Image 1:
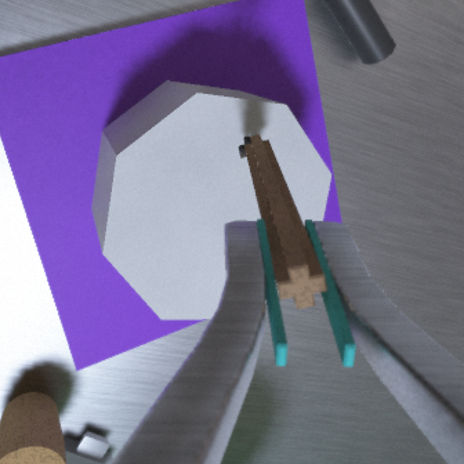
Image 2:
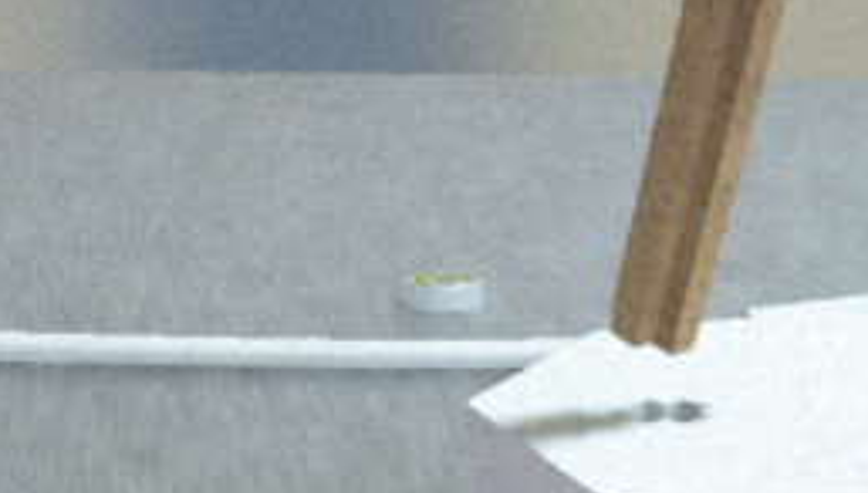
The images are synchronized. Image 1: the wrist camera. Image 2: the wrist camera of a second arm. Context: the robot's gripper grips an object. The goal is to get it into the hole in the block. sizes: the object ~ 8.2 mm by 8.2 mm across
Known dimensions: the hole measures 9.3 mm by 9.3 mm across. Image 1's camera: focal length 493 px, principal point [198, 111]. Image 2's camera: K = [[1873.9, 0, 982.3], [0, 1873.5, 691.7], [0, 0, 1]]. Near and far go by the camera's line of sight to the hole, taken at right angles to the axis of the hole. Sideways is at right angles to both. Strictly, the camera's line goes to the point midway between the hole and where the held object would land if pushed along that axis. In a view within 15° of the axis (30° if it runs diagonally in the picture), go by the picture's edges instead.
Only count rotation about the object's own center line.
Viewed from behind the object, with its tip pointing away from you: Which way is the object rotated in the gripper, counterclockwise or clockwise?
counterclockwise
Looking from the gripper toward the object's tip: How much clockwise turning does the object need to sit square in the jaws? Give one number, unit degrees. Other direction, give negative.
13
